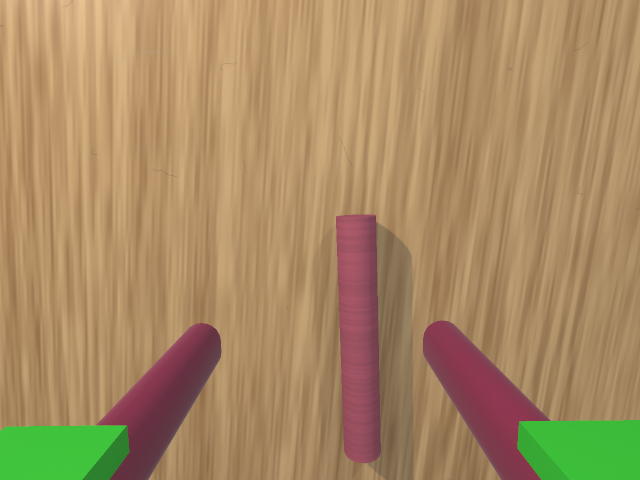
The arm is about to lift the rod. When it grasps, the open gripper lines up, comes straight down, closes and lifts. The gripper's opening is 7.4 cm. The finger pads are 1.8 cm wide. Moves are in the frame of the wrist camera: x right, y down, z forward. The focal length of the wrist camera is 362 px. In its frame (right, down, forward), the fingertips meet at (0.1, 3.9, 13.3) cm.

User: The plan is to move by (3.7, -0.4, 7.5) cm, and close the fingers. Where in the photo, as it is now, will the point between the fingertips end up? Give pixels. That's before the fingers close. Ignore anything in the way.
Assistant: (385, 300)

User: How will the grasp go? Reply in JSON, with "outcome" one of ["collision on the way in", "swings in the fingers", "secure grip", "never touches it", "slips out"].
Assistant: {"outcome": "secure grip"}
